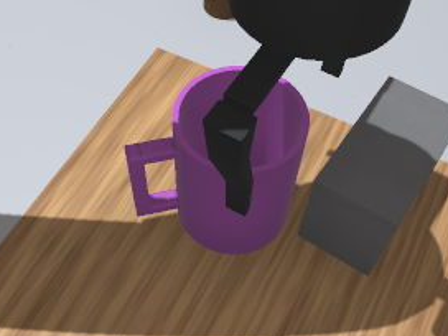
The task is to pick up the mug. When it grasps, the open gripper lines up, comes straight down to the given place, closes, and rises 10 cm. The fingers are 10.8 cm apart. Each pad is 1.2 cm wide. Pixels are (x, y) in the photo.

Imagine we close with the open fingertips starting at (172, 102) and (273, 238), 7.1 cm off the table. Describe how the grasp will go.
It's held firmly, and lifts cleanly.
